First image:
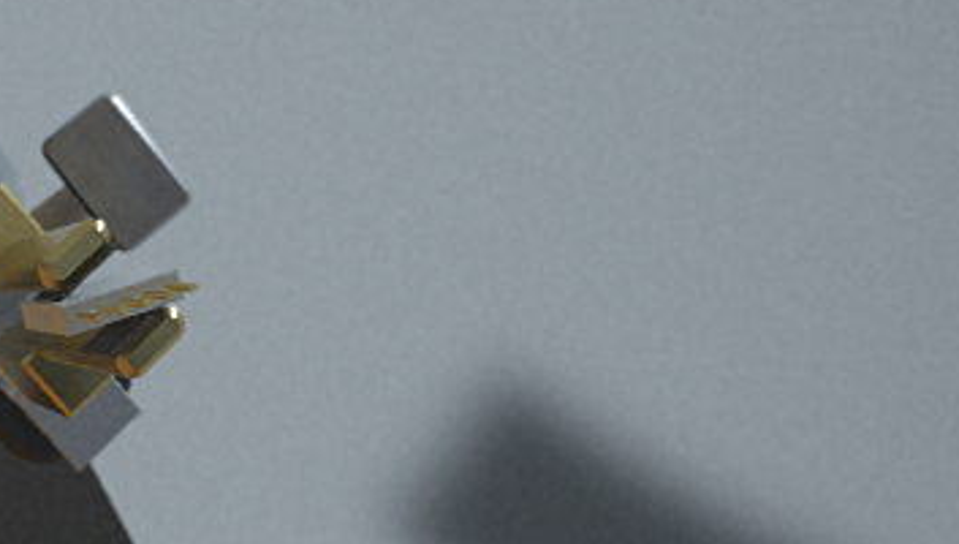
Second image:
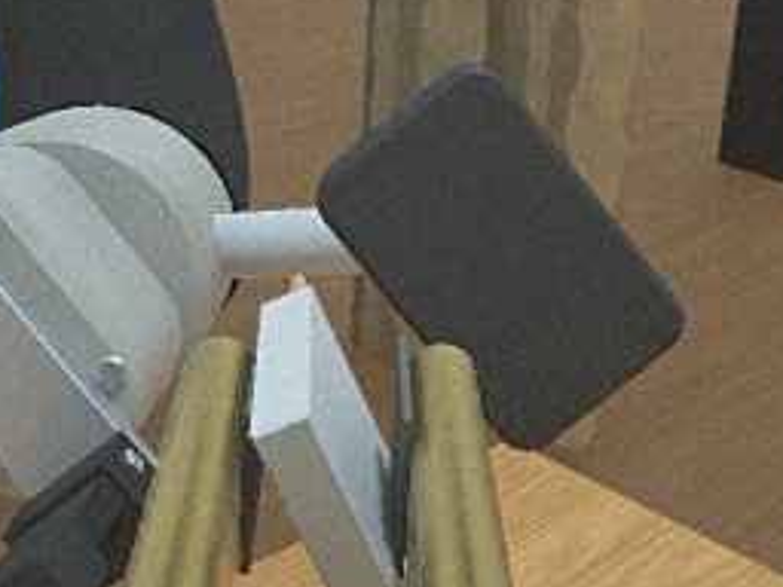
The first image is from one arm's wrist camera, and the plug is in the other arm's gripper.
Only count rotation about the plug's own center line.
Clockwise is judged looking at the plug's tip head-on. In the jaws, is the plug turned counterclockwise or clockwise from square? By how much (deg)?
25.8° clockwise
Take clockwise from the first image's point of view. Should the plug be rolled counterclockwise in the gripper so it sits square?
Yes
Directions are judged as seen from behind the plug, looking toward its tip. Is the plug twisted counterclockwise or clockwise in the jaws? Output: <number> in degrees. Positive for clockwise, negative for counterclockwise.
-25.8
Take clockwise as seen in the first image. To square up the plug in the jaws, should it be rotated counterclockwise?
Yes
